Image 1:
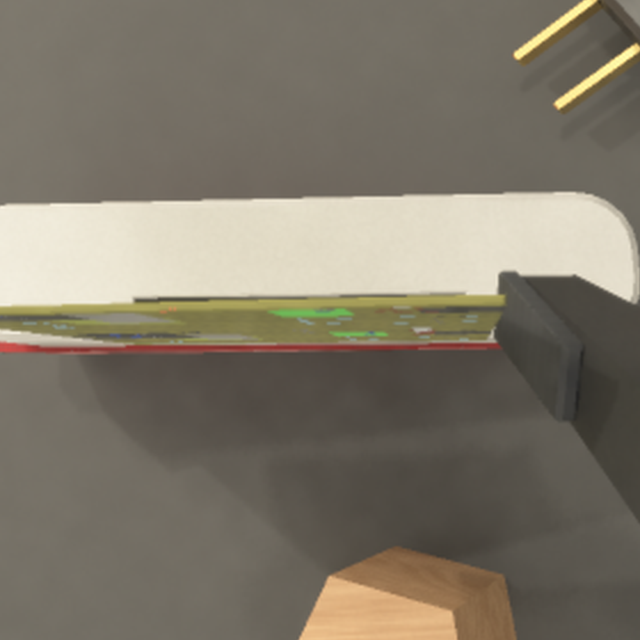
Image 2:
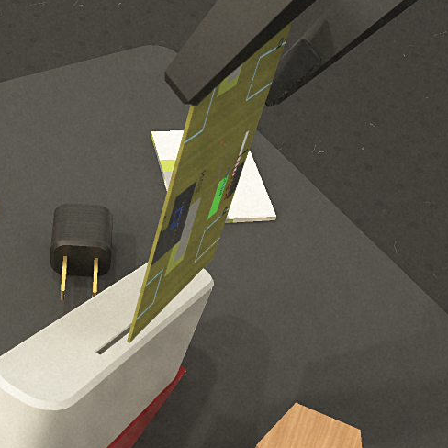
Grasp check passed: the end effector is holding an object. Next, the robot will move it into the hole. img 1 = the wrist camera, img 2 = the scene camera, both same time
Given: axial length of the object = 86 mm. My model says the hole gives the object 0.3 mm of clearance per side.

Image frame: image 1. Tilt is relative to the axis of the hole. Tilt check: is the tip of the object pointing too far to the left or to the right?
right
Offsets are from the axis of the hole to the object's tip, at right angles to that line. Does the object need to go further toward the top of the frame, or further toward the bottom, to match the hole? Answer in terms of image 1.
Further toward the top
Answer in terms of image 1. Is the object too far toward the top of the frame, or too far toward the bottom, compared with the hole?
Too far toward the bottom
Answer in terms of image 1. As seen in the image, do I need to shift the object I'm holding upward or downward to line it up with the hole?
upward
